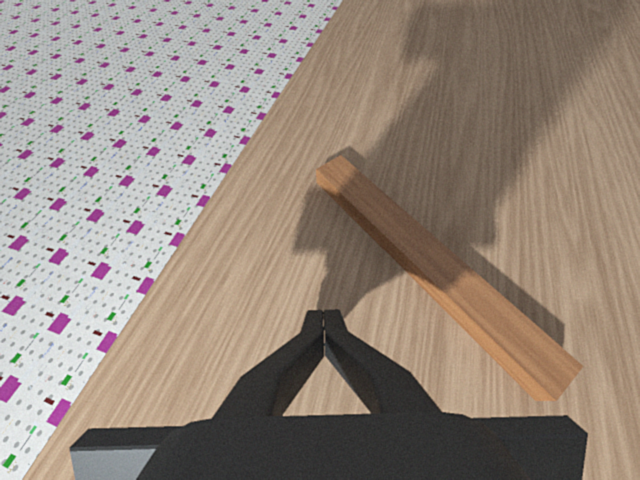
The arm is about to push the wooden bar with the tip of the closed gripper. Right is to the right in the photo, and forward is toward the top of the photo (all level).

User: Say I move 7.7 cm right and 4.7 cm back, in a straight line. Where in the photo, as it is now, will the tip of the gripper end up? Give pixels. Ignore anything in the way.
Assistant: [501, 429]

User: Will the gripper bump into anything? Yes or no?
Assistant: No
